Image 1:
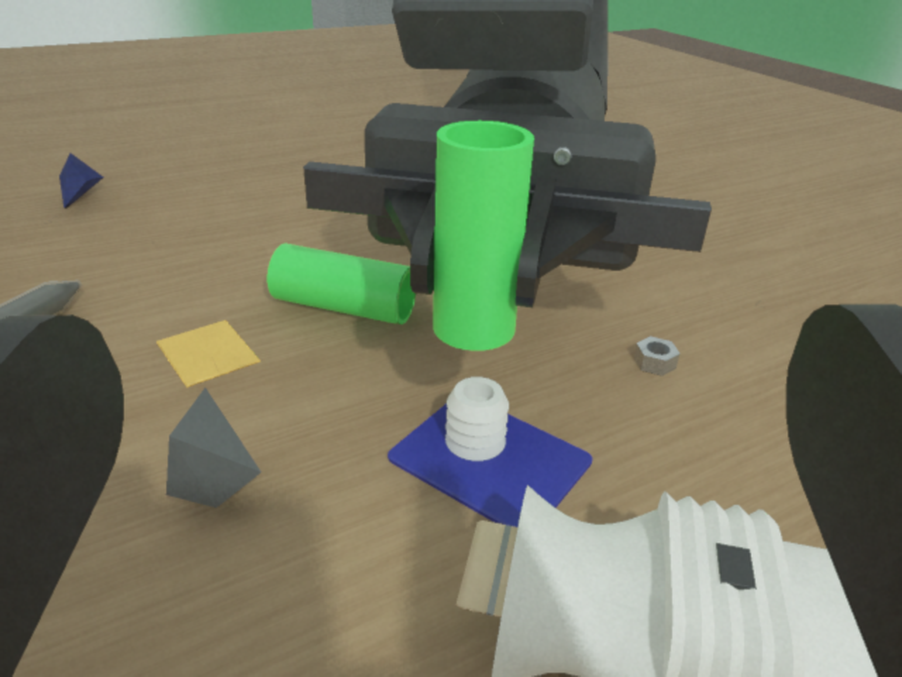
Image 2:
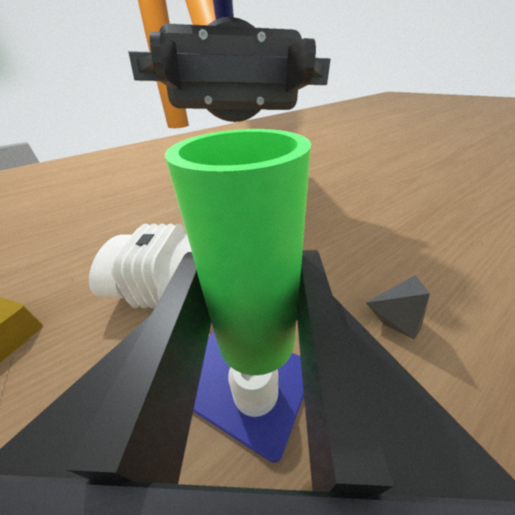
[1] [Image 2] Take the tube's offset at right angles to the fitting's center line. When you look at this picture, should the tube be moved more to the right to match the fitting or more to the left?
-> left
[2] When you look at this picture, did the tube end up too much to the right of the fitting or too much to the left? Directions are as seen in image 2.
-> right
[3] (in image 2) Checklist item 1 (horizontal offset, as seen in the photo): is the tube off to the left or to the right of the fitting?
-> Right
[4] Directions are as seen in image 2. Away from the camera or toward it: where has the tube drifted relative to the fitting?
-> Toward it
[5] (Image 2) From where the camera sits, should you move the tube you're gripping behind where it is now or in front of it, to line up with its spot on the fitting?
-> Behind
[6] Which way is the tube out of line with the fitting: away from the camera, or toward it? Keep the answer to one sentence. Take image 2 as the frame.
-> It is out of line toward the camera.
